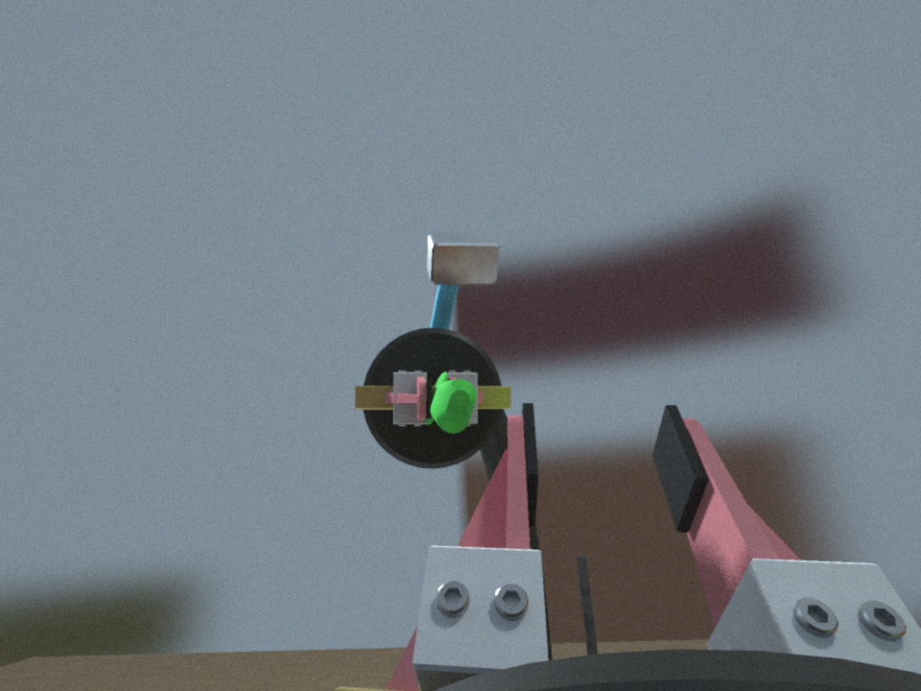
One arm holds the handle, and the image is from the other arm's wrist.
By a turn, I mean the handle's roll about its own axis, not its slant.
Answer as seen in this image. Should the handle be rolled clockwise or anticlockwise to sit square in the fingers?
Anticlockwise

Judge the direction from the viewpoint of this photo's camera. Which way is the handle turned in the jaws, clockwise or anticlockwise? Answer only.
Clockwise

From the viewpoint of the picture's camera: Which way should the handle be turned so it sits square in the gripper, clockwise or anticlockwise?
Anticlockwise

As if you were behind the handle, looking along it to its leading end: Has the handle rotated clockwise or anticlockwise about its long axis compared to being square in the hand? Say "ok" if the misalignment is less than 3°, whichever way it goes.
Anticlockwise
